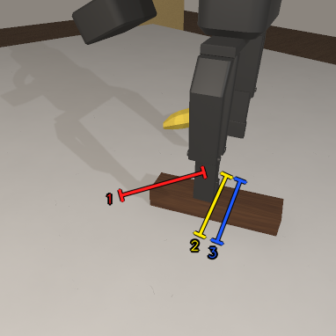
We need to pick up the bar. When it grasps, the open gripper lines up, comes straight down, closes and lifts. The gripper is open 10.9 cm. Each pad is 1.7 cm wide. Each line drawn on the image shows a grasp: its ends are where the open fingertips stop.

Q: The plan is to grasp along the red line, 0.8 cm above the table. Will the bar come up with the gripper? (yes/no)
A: no
